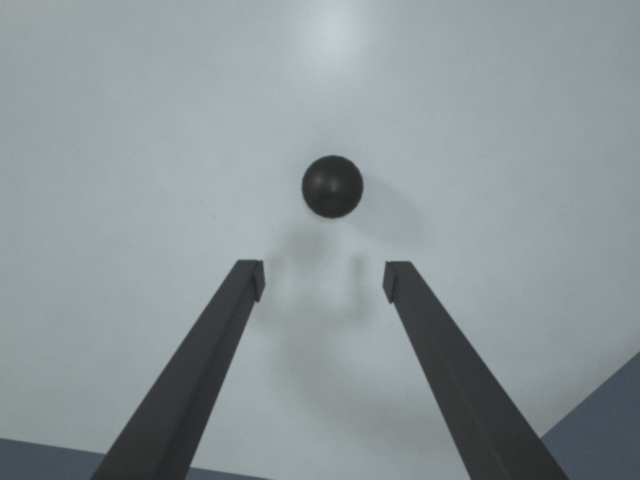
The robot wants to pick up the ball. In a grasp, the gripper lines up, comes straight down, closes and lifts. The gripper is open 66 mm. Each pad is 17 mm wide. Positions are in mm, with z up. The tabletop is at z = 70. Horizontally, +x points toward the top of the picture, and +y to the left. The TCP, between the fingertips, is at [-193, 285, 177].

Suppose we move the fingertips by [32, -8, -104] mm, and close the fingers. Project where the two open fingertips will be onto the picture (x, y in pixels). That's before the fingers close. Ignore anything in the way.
[294, 182] and [368, 182]

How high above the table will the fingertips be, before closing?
4 mm

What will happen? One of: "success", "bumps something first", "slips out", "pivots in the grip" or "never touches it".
success

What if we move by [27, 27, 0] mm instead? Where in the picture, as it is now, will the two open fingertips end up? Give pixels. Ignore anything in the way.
[207, 227] and [336, 228]

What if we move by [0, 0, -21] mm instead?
[271, 255] and [375, 256]

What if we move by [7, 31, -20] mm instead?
[221, 246] and [327, 247]

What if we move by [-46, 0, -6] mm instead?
[272, 329] and [373, 330]
